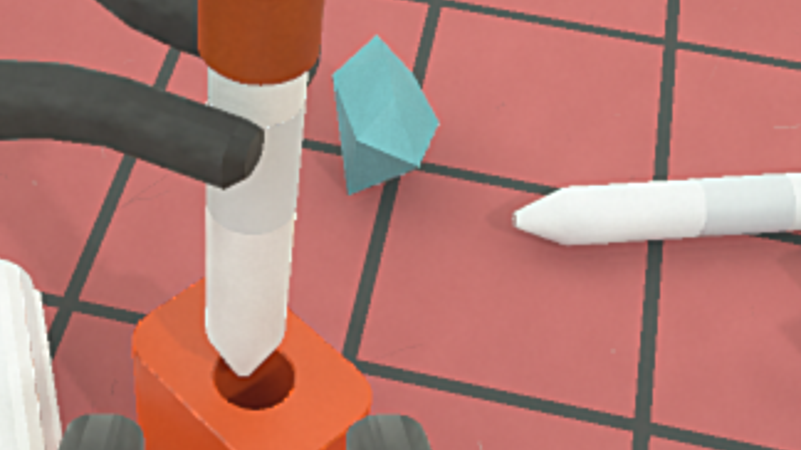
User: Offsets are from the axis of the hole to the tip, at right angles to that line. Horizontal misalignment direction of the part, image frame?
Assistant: left

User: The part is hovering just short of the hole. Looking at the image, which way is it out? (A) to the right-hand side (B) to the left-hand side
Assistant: B
